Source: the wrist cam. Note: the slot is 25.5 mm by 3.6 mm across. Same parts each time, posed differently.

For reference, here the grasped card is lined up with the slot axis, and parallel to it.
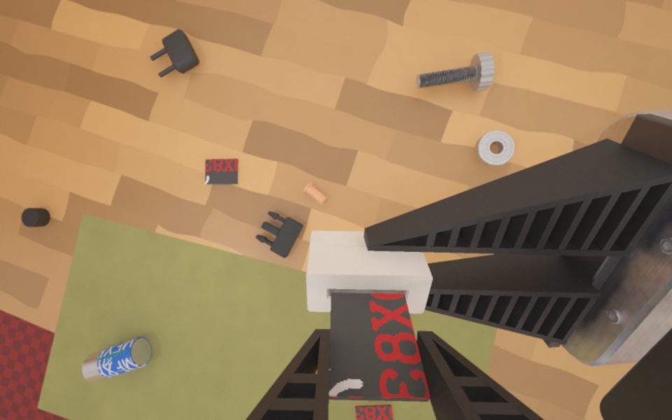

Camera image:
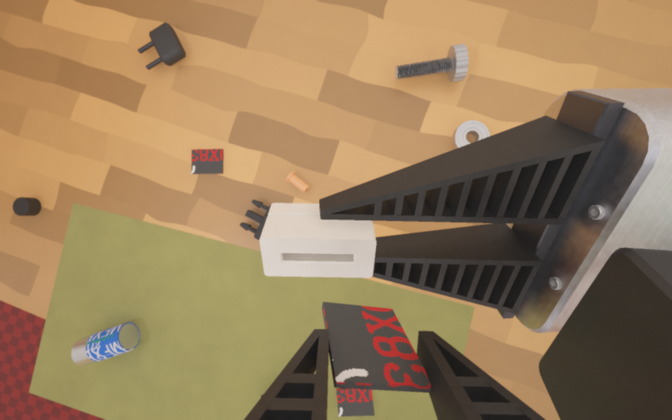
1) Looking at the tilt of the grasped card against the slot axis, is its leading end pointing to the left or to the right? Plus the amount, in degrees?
7.8° left
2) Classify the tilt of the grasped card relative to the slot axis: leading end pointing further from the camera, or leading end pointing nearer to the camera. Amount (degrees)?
16.7° further
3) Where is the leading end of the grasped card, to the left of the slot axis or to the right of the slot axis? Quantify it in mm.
13 mm right
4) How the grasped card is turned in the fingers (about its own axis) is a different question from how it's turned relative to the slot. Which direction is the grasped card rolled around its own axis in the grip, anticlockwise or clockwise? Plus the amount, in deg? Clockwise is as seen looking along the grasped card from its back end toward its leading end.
10.1° clockwise
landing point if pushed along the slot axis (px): [355, 278]
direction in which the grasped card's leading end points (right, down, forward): [-0.12, -0.28, 0.95]
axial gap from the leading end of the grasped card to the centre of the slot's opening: 13 mm

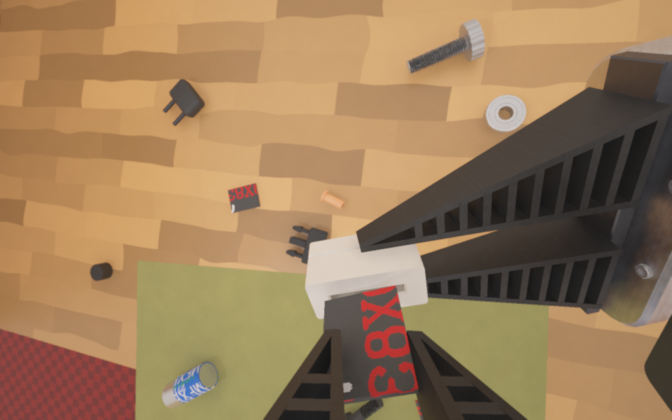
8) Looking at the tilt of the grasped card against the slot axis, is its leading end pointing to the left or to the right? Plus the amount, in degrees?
0.0°
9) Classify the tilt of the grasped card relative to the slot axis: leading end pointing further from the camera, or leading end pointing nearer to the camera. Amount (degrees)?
0.0°
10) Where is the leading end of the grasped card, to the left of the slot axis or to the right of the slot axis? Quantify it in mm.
2 mm left
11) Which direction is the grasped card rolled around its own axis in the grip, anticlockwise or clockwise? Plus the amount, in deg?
19.4° anticlockwise
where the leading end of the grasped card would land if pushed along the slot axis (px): [359, 288]
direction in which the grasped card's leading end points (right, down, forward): [0.01, -0.54, 0.84]
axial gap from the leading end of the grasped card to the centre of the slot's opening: 3 mm

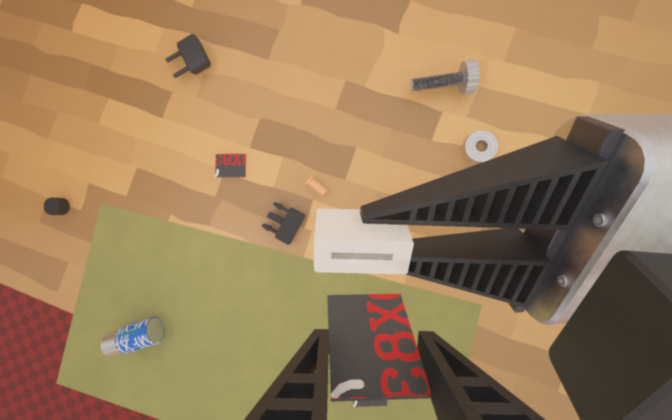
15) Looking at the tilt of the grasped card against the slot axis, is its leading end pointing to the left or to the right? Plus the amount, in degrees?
3.1° left
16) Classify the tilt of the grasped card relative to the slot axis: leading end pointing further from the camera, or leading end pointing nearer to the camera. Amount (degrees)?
1.1° further
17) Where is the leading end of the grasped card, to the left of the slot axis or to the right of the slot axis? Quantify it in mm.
1 mm left
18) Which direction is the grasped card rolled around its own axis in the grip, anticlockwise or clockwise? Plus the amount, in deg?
0.0°
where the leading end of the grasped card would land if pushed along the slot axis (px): [358, 245]
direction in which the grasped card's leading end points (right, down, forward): [-0.04, -0.52, 0.85]
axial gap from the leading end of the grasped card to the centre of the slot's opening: 26 mm

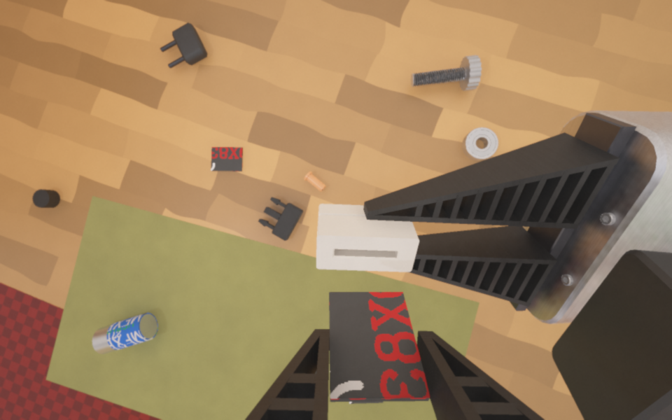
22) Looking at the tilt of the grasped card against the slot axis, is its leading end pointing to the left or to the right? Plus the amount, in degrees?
0.8° left
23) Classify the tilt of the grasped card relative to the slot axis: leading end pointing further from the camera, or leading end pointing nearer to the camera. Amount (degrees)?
1.5° nearer
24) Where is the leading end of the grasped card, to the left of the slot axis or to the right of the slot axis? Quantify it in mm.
2 mm left
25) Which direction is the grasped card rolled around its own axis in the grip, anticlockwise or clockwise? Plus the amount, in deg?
0.0°
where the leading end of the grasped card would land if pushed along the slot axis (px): [360, 245]
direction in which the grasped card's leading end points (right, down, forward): [-0.01, -0.57, 0.82]
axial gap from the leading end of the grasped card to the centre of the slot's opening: 24 mm

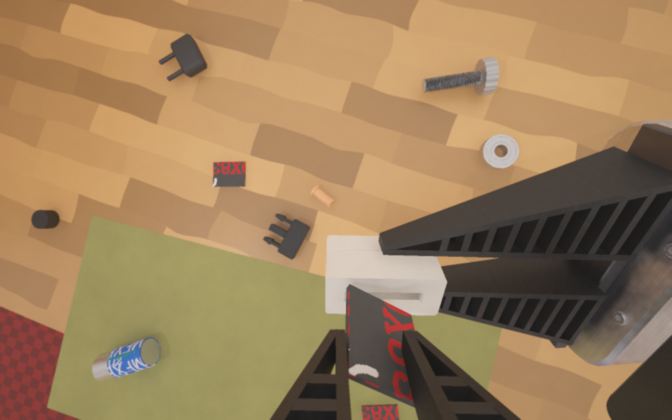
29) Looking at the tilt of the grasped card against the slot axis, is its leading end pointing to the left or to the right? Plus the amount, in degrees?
0.9° right
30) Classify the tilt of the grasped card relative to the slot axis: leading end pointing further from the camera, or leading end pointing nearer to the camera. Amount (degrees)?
8.5° further
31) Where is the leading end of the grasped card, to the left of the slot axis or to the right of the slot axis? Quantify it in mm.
2 mm left
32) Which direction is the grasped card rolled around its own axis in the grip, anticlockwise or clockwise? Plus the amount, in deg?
28.6° clockwise
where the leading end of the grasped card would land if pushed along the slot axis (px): [378, 294]
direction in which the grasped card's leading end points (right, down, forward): [0.06, -0.42, 0.91]
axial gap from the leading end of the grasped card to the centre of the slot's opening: 3 mm

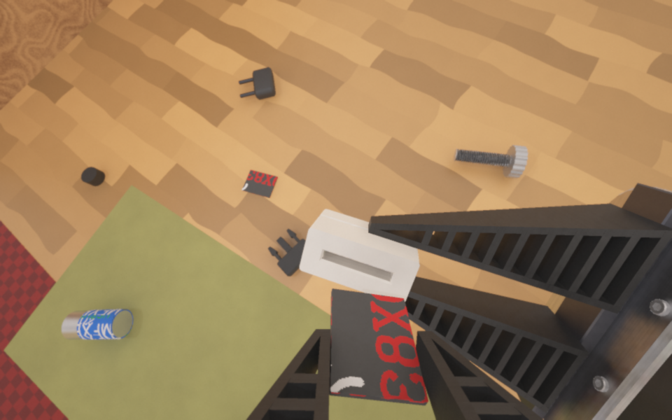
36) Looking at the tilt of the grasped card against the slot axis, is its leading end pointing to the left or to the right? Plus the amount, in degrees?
13.4° left
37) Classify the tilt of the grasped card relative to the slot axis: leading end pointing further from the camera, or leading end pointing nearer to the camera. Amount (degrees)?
13.4° nearer
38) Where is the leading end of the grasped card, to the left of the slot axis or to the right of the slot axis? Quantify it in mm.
6 mm right
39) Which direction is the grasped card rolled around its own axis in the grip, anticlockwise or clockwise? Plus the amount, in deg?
9.7° clockwise
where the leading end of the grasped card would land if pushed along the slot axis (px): [370, 281]
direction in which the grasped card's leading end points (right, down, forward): [0.01, -0.54, 0.84]
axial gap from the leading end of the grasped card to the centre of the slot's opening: 9 mm

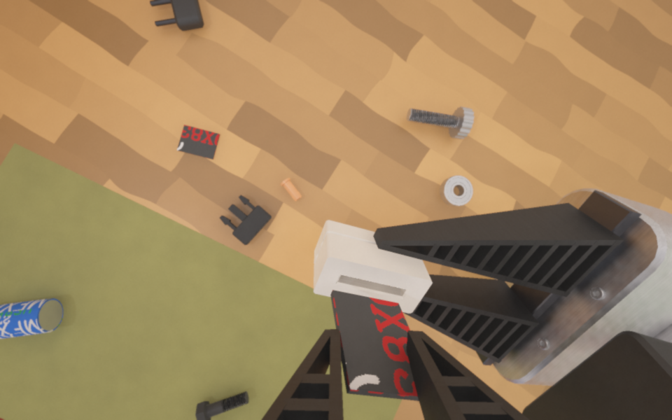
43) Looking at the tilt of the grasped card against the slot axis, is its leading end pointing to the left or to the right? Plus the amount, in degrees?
5.3° left
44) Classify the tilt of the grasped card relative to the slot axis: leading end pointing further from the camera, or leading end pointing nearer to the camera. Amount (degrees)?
1.8° further
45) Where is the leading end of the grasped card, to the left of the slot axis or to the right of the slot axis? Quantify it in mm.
3 mm left
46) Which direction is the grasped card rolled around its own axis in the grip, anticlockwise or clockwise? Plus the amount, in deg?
19.9° clockwise
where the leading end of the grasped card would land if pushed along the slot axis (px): [362, 280]
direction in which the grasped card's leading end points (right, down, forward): [-0.12, -0.47, 0.87]
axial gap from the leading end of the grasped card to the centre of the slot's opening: 8 mm
